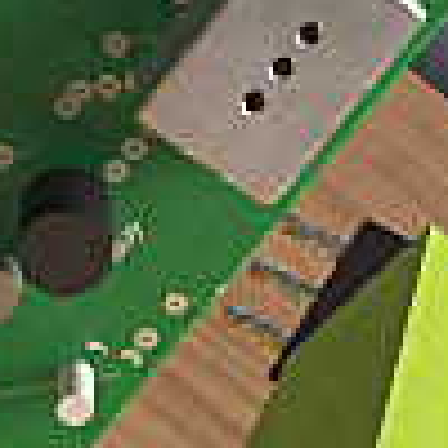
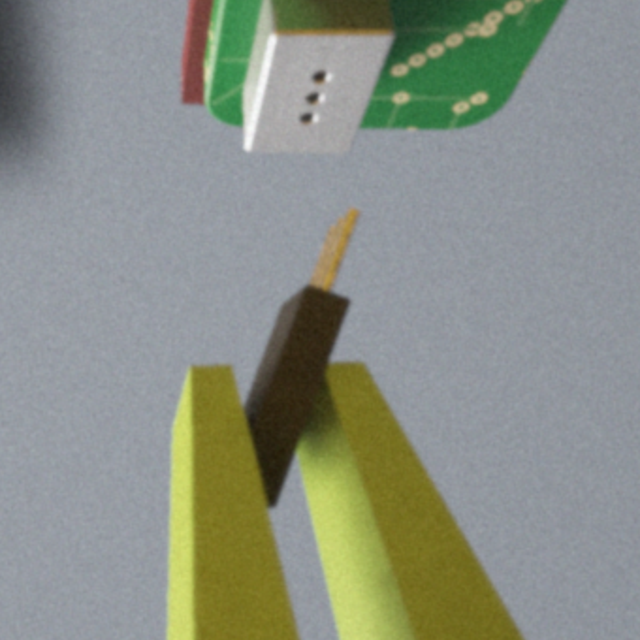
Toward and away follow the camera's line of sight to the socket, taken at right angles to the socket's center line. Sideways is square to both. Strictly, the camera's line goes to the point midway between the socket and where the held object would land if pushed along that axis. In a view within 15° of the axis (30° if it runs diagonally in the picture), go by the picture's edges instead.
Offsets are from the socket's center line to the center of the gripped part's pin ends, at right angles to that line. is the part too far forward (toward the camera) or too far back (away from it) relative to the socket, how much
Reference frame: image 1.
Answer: too far back, 4 mm
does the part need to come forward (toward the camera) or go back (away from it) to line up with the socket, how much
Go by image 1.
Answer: forward, 4 mm
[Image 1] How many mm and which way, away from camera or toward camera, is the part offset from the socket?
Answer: 4 mm away from the camera.
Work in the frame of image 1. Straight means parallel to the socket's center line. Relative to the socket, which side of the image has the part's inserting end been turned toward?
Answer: Left
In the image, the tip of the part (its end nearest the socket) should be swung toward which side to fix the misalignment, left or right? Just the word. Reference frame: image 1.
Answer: right
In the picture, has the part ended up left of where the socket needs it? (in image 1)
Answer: Yes
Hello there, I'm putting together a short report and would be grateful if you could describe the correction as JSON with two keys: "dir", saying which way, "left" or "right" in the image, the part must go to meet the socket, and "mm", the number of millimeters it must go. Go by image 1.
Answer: {"dir": "right", "mm": 5}
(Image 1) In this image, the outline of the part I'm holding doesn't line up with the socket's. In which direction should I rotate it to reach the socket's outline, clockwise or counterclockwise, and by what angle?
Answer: Counterclockwise, 4°.
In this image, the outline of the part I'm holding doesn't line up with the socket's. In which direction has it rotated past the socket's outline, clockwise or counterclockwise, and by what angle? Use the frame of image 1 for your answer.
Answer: Clockwise, 4°.
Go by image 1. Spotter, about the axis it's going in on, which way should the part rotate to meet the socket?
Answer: Counterclockwise
